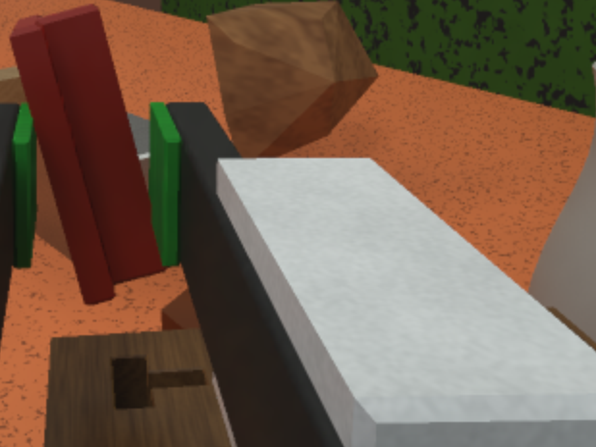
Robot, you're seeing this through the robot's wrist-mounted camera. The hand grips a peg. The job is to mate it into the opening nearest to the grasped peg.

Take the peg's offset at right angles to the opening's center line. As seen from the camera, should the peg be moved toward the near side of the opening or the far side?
near
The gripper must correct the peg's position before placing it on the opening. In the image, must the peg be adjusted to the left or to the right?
To the right
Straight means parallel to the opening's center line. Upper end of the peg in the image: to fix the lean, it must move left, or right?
right
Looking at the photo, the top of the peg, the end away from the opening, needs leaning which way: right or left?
right
